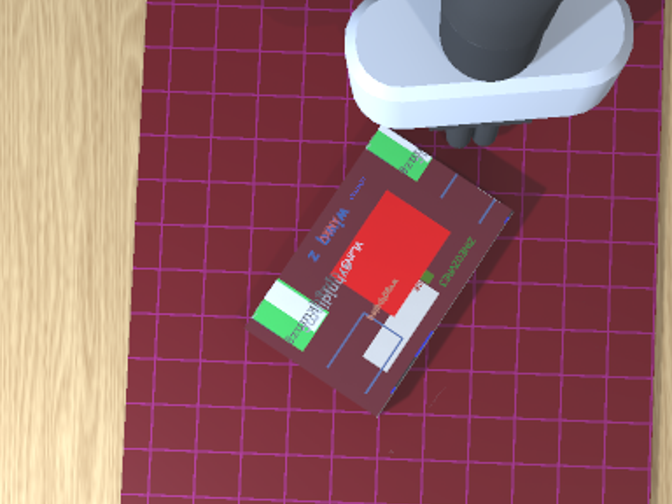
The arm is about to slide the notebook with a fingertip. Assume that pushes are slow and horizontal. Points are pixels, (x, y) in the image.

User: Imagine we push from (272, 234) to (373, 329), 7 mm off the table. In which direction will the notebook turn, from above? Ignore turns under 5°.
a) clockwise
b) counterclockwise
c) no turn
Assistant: b
